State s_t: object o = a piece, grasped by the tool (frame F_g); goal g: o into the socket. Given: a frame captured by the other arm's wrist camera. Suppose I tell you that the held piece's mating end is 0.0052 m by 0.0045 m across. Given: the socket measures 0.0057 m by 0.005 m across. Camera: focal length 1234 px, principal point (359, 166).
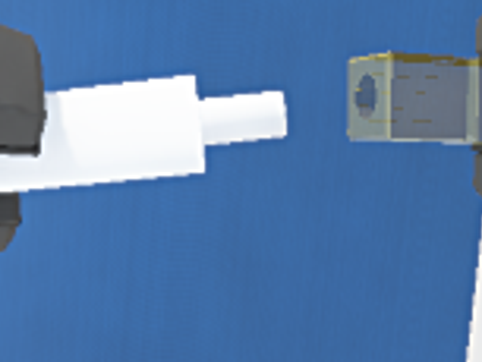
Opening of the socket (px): (366, 97)
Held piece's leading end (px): (283, 113)
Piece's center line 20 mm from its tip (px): (81, 136)
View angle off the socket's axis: 65°
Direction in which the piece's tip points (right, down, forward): [0.98, -0.12, 0.15]
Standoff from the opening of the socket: 11.4 mm
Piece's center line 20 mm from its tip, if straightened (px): (84, 106)
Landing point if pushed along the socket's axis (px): (385, 118)
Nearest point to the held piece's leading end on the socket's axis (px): (266, 92)
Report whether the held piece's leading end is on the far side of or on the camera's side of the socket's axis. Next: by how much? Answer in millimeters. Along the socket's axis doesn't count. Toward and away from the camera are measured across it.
Camera's side, 4.9 mm
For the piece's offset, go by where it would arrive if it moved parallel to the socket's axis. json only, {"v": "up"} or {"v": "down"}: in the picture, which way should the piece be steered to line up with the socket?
{"v": "up"}
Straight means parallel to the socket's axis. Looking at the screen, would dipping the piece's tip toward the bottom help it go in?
Yes
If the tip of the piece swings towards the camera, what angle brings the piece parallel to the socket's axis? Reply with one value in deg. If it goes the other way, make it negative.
-16
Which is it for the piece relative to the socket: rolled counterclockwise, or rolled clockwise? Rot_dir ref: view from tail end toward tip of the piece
Counterclockwise
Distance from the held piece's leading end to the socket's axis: 5.4 mm
